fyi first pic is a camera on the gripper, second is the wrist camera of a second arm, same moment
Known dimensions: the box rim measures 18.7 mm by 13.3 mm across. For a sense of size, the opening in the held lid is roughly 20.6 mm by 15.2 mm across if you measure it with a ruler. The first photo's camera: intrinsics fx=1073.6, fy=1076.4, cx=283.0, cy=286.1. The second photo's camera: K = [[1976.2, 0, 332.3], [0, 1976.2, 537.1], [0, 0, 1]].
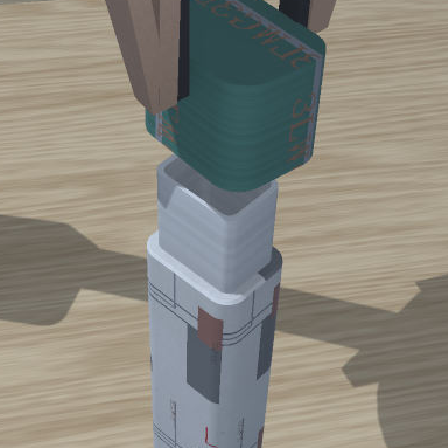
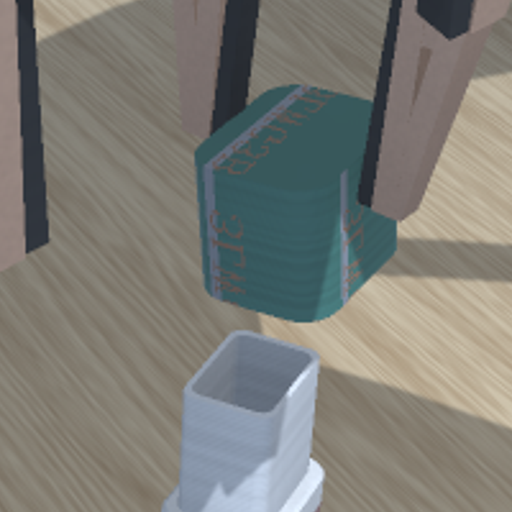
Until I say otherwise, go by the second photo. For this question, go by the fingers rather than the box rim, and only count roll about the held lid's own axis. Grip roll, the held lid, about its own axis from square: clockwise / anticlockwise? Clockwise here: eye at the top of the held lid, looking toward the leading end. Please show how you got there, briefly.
Across its leading end, its midline runs from (238, 248) to (366, 284)
Square in the fingers, that would run from (240, 246) to (364, 286)
So it's rolled about 3° anticlockwise
Final answer: Anticlockwise
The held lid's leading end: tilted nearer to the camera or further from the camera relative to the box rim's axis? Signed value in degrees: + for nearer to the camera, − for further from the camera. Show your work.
If it were straight, the held lid would be seen about 60° from end-on
It's seen about 58° from end-on
Its top leans 60 - 58 = 2° nearer to the camera, so its leading end points further from the camera
Final answer: -2
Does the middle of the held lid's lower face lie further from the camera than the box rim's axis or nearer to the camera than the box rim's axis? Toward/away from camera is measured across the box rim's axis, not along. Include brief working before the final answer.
The second photo: leading end at (301, 266), box rim at (252, 372)
The first photo: leading end at (228, 138), box rim at (217, 176)
Let g be the gap along the axis, d the offset away from the second photo's camera, and s the offset to the right in the second photo
s ≈ 5.4 mm
In the second photo it looks 14.4 mm out along the axis: 0.83 g + 0.55 d - 0.01 s = 14.4
In the first photo it looks 1.5 mm across the axis (right is positive): 0.94 d - 0.35 s = 1.5
Solving: g = 15.0 mm, d = 3.6 mm
Final answer: Further
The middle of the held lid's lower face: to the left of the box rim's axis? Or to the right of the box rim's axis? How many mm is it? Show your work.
Leading end at (301, 266), box rim at (252, 372)
Gap along the axis ≈ 15.0 mm
Pushed straight on, it lands at (293, 361)
Its miss has a component of 39.6 px to the right
Scale that way ≈ 7.38 px/mm
Offset = 39.6 / 7.38 = 5.4 mm
Final answer: Right, 5.4 mm
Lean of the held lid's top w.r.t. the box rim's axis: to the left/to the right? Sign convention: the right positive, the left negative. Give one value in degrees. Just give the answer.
-6
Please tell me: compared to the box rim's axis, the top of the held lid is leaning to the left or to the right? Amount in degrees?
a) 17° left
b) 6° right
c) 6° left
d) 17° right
c
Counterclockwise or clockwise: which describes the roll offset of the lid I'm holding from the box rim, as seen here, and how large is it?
Clockwise, 7°.
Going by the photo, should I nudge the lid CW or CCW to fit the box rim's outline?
Nudge it 7° CCW.
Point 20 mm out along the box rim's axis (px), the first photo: (221, 87)
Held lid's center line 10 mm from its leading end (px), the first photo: (231, 85)
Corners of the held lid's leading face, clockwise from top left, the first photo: (132, 121), (224, 82), (325, 154), (233, 202)
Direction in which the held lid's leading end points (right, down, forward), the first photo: [-0.09, 0.71, 0.70]
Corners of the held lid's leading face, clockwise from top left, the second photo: (189, 293), (285, 206), (410, 240), (319, 331)
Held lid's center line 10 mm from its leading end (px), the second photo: (299, 199)
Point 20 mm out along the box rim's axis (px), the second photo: (262, 243)
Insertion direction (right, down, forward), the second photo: [-0.09, 0.78, 0.62]
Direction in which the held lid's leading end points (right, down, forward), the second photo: [0.02, 0.77, 0.64]
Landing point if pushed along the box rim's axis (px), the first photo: (225, 203)
